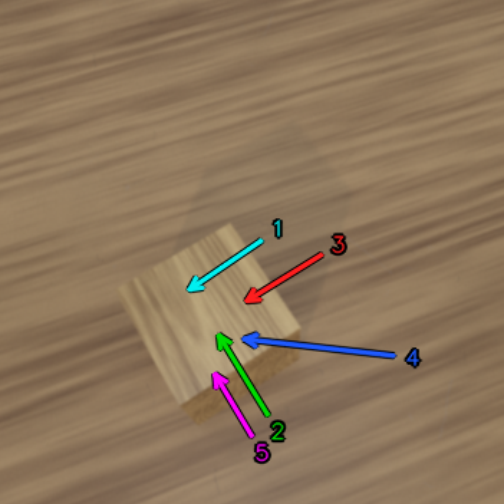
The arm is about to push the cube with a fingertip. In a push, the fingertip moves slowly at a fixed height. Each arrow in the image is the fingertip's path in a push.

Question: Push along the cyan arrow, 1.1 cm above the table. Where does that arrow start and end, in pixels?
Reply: From (260, 240) to (189, 289)

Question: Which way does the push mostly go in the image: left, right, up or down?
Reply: left

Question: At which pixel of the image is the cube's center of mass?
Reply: (213, 327)

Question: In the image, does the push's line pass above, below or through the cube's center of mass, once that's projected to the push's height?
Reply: Above it

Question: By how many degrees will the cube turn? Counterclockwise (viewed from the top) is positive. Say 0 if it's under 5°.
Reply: 38
